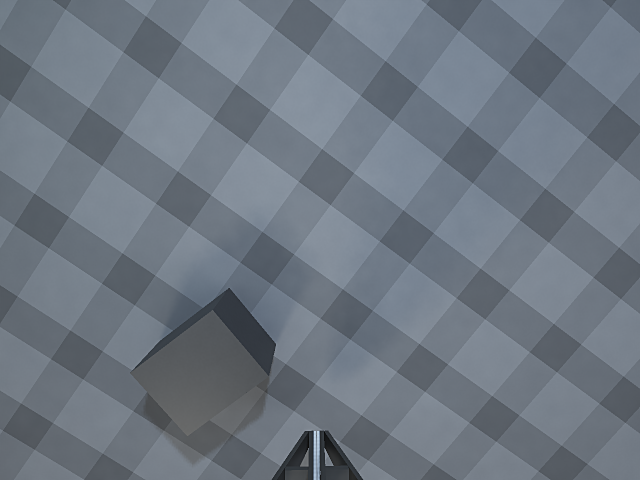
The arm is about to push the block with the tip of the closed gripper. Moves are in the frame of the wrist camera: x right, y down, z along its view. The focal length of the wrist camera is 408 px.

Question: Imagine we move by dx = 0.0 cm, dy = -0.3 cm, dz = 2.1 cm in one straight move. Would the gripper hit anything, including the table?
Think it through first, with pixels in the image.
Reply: Path of the gripper's tip: [316, 438] to [316, 403]
Height above the table: 1.5 cm to -0.6 cm
After 1.6 cm, a finger hits the table at [318, 405].
Answer: Yes
